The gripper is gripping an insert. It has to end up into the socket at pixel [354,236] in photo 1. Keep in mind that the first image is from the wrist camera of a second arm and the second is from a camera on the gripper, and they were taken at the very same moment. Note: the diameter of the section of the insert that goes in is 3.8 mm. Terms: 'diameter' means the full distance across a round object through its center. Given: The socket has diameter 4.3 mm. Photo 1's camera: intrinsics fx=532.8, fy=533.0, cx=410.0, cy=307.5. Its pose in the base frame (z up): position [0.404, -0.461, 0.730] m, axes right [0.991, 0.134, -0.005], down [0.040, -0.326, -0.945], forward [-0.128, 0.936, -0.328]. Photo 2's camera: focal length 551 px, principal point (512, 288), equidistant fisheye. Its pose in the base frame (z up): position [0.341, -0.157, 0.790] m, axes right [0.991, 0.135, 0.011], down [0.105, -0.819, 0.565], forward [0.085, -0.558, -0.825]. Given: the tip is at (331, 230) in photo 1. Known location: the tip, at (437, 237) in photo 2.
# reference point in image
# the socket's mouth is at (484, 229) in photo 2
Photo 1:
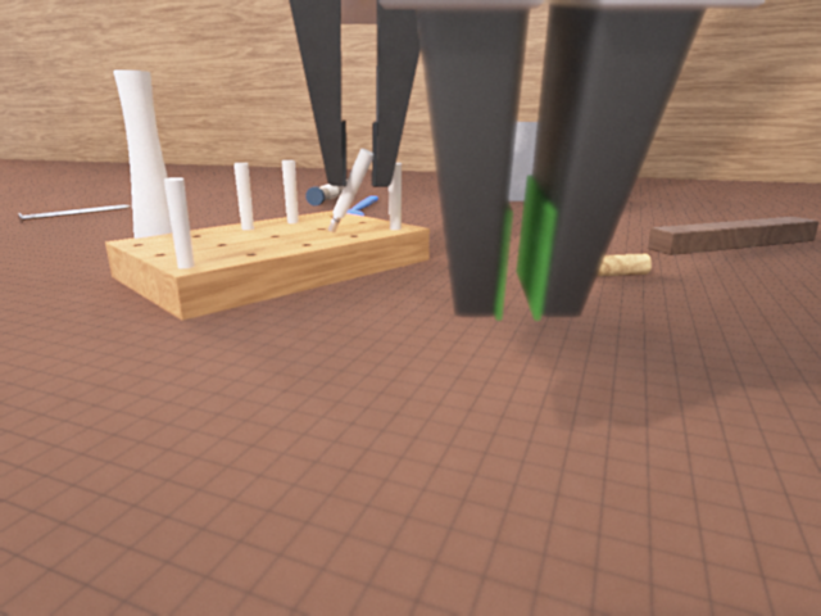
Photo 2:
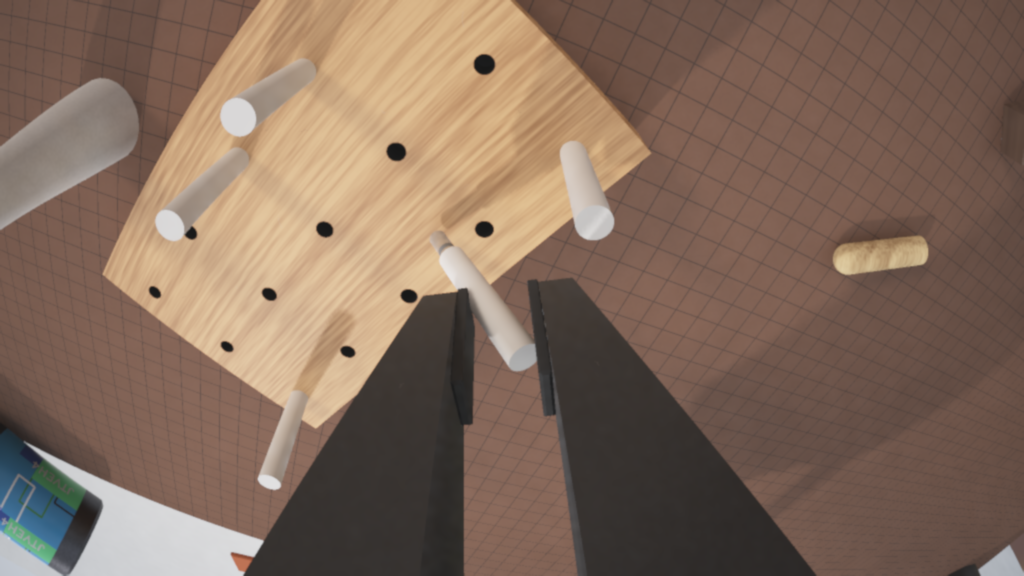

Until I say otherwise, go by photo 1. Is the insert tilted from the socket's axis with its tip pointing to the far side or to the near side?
Far side

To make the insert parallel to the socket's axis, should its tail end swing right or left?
Left

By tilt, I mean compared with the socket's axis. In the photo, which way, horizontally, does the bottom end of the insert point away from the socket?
Left
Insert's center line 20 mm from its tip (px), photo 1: (348, 193)
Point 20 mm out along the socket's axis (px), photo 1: (352, 193)
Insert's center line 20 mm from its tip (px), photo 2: (474, 289)
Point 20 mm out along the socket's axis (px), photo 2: (481, 277)
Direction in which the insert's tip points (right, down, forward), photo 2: [-0.47, -0.58, 0.67]
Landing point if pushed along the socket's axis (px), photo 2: (438, 231)
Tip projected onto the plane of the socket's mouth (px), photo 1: (331, 236)
